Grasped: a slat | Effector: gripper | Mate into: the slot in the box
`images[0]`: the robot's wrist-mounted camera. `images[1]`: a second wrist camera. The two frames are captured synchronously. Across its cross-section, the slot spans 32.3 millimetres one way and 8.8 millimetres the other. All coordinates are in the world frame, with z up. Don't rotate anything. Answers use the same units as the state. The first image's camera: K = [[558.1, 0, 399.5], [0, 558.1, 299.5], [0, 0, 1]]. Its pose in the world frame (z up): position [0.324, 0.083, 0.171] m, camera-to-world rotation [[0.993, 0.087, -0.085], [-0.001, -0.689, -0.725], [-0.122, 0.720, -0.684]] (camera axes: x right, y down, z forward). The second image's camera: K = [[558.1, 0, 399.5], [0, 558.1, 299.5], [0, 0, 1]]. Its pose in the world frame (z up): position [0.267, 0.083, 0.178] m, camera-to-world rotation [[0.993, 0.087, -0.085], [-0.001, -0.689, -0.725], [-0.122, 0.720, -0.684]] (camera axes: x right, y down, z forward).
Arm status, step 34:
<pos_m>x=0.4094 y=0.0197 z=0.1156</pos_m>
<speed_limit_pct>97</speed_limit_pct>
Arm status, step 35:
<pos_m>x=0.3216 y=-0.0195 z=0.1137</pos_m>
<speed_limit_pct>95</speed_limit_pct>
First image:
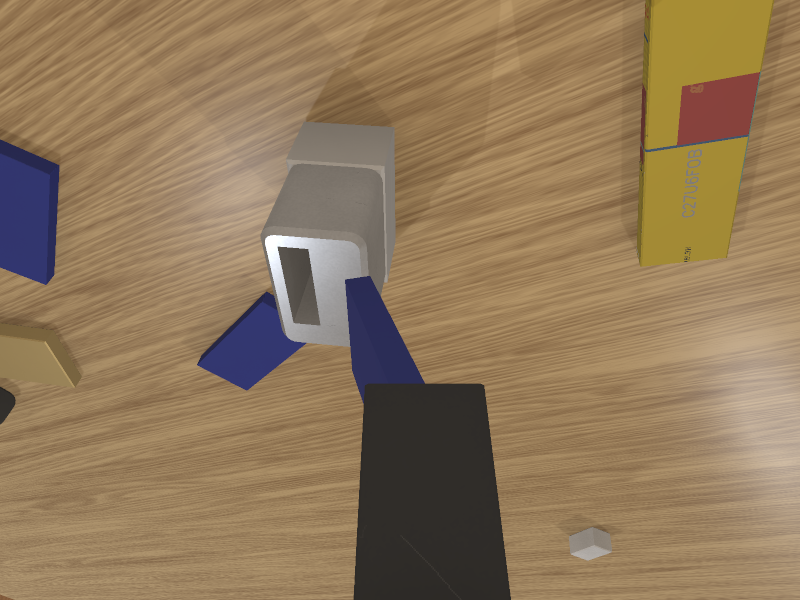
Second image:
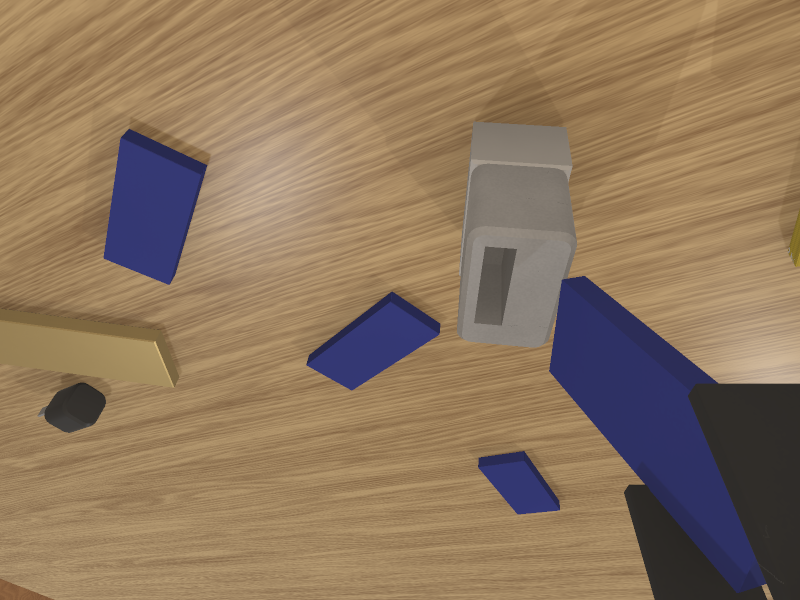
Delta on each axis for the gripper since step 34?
x=-0.0878 y=-0.0392 z=-0.0019

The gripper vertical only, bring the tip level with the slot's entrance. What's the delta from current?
x=0.0000 y=0.0000 z=-0.0117
